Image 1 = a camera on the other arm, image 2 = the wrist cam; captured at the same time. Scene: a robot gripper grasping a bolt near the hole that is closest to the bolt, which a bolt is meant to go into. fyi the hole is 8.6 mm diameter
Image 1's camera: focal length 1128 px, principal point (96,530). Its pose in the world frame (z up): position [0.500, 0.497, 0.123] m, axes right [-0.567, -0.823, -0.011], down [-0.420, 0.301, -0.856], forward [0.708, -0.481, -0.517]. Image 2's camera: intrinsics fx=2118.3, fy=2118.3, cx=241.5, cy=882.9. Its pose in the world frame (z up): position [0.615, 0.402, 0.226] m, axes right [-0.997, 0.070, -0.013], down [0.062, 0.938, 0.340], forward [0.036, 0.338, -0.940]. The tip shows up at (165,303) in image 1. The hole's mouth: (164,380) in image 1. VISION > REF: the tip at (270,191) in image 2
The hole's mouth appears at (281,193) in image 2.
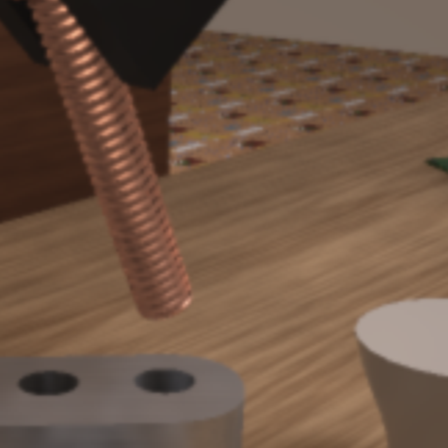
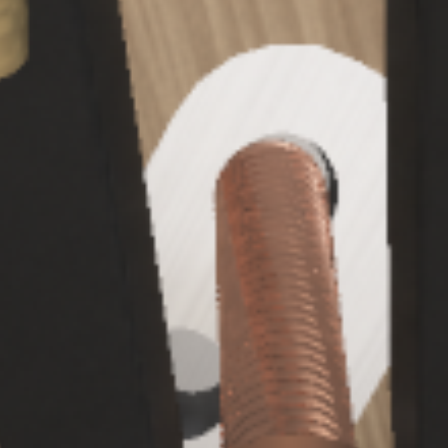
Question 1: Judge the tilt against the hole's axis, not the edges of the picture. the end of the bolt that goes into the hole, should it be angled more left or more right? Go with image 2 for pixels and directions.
right

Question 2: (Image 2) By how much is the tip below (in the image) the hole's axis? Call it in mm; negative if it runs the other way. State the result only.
0

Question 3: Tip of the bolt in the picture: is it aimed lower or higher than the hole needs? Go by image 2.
higher

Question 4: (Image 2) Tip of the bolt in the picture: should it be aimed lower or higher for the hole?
lower
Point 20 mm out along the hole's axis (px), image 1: (167,238)
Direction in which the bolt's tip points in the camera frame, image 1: [0.31, 0.68, 0.66]
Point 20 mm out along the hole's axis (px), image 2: (282,203)
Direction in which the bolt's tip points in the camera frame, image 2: [-0.02, -0.66, 0.75]
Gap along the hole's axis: 11 mm
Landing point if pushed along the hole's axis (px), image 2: (270,186)
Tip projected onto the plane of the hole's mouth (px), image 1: (164,378)

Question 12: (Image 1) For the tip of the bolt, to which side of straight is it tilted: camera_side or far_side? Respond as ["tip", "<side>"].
["tip", "far_side"]

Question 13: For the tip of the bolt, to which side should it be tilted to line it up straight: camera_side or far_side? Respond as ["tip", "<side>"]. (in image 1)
["tip", "camera_side"]
